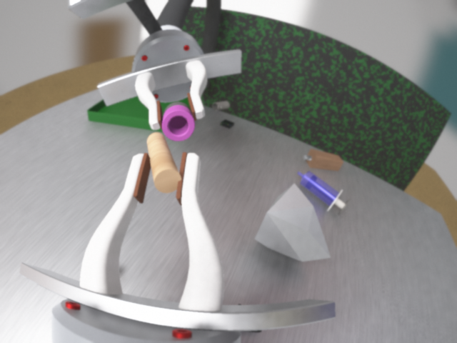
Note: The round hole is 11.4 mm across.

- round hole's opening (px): [178, 126]
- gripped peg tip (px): [156, 141]
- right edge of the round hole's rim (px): [188, 126]
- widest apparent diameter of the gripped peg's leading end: 19 px
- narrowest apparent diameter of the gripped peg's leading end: 17 px
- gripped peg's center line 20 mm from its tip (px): [160, 156]
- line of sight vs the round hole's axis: 18°
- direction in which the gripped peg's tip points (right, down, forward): [-0.41, -0.48, 0.77]
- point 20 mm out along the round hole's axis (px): [179, 139]
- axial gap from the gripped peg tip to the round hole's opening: 1.0 mm
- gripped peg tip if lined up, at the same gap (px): [178, 126]
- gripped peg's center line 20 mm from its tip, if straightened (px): [153, 157]
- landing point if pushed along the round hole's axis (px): [156, 140]
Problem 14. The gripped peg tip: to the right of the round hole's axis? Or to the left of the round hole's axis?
left
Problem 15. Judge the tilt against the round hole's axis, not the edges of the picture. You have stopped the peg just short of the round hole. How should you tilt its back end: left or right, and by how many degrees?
Left, 9°
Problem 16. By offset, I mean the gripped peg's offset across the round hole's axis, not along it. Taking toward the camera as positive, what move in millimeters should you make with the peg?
9.4 mm
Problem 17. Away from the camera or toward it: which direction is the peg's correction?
Toward the camera.
